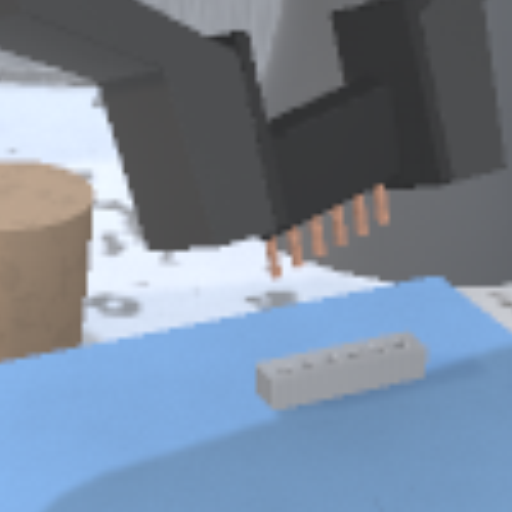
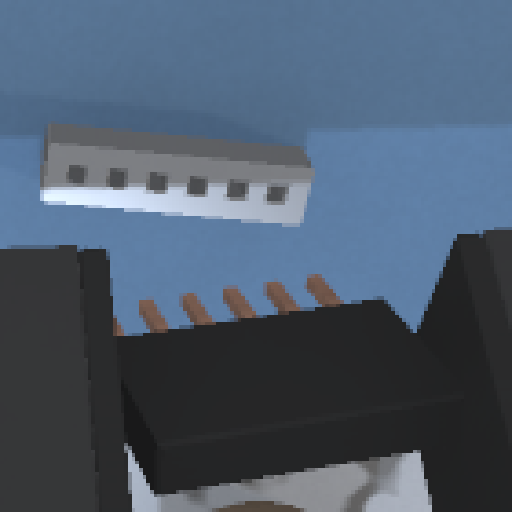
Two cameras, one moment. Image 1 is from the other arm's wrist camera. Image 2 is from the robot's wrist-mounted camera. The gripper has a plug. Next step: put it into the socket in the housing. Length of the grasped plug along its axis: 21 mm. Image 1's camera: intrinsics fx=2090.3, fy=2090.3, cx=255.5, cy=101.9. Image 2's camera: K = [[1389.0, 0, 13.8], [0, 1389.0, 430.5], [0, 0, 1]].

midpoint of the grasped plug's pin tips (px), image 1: (330, 249)
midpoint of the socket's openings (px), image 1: (342, 355)
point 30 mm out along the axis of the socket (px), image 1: (356, 144)
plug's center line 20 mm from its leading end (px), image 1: (310, 113)
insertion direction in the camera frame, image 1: [-0.04, 0.93, 0.37]
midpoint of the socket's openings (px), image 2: (177, 185)
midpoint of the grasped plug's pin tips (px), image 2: (208, 296)
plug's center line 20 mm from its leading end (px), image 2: (310, 441)
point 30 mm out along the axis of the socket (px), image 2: (229, 373)
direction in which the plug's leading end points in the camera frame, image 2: [-0.23, -0.57, 0.79]
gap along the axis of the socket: 0.0145 m
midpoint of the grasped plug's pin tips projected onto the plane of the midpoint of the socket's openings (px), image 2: (186, 213)
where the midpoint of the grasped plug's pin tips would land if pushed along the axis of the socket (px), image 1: (324, 348)
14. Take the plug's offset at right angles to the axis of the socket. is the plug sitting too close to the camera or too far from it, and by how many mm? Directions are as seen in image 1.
too far from the camera, 1.6 mm
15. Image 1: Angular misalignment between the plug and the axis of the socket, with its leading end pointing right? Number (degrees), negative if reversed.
10
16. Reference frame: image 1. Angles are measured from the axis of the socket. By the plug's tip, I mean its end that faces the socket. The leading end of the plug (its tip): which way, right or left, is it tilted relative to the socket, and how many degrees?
Right, 10°
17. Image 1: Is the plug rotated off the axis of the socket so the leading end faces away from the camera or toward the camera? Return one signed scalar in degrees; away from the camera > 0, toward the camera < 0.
7
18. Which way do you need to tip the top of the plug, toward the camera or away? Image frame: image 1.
away
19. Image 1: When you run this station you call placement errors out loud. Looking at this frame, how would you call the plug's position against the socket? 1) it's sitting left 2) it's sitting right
1
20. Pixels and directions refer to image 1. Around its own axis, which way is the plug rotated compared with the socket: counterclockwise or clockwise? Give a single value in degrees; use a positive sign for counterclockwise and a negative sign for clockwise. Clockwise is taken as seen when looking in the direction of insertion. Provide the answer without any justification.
8
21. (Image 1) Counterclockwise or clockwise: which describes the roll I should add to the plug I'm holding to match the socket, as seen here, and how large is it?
Clockwise, 8°.
